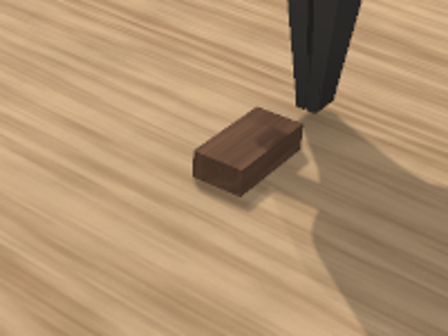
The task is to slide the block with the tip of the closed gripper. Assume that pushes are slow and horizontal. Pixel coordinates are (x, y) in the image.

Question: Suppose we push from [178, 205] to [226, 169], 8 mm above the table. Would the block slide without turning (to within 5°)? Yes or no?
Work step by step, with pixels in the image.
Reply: In the image, it goes mostly right.
The center of mass is at [249, 149].
The push's line passes through the center of mass.
Pushing right, through the center of mass, slides it with almost no turn.
Answer: Yes
